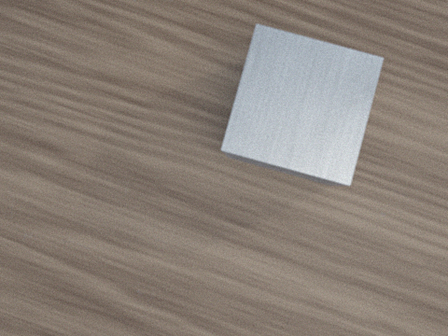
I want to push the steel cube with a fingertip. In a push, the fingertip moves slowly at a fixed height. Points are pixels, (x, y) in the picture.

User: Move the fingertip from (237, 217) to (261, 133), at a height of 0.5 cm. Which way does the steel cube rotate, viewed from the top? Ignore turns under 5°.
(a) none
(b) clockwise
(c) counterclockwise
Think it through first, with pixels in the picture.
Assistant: In the picture, it goes mostly up.
The center of mass is at (297, 112). Projected to the push's height, it's at (294, 118).
The push's line passes left of the center of mass.
Pushing up, left of the center of mass, turns it clockwise.
Answer: b
